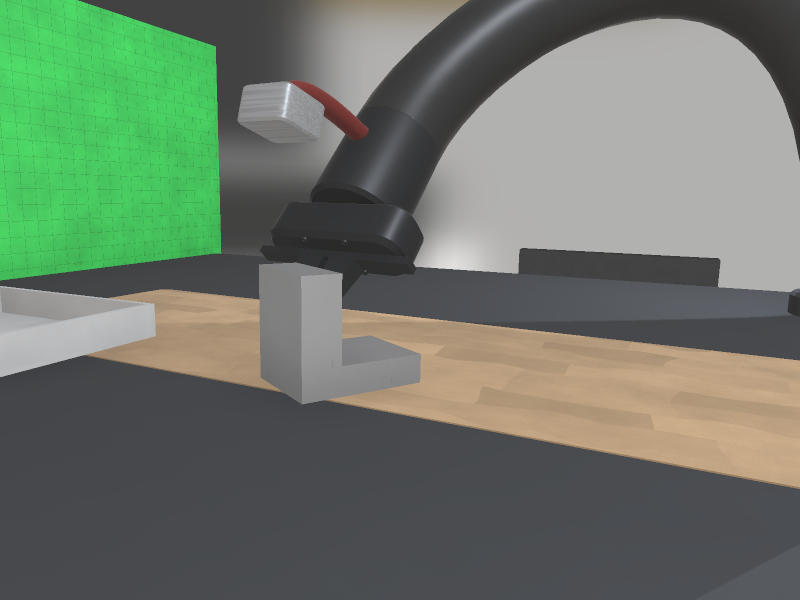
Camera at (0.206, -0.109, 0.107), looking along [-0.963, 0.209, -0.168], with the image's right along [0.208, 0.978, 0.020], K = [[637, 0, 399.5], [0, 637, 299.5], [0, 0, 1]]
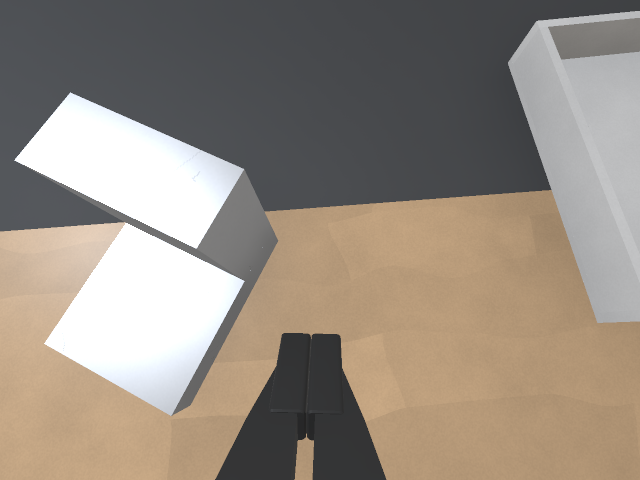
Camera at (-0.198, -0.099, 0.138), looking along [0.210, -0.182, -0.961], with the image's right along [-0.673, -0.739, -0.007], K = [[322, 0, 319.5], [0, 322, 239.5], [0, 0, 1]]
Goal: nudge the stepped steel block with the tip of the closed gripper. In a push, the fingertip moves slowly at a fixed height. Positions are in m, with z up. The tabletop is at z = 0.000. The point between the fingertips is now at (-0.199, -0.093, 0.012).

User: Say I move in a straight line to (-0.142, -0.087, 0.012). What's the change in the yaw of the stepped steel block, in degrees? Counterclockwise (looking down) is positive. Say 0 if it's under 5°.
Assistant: 16
